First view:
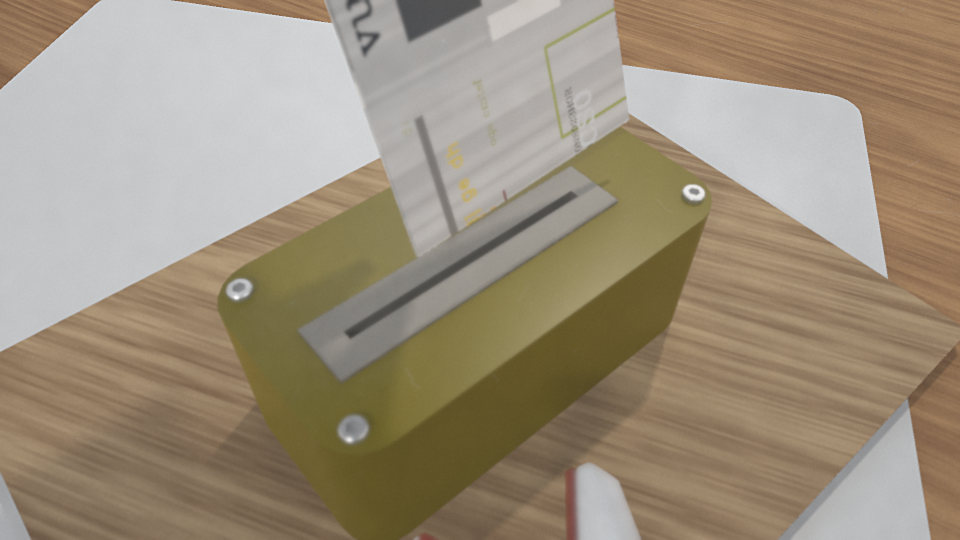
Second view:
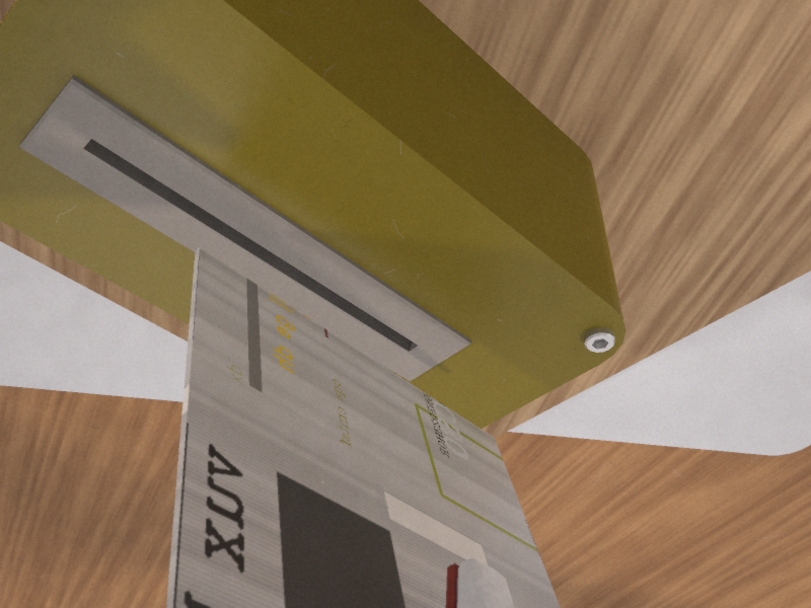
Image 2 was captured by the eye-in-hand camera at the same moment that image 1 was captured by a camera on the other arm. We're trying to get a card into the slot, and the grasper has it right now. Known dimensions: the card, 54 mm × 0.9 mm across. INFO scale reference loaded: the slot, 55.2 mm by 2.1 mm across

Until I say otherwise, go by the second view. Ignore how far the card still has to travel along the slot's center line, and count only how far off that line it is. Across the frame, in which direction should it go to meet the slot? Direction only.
left
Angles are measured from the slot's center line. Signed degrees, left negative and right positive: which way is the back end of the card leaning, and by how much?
+8°
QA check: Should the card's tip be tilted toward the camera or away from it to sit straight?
The tip should be tilted 17° toward the camera.
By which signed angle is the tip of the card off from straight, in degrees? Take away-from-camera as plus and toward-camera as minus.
+17°
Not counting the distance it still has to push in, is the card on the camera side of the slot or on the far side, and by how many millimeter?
On the far side, 7.9 mm.
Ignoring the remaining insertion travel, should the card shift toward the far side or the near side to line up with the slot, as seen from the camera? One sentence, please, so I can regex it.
It should shift toward the near side.
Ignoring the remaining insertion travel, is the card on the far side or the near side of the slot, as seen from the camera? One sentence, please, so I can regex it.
It is on the far side.
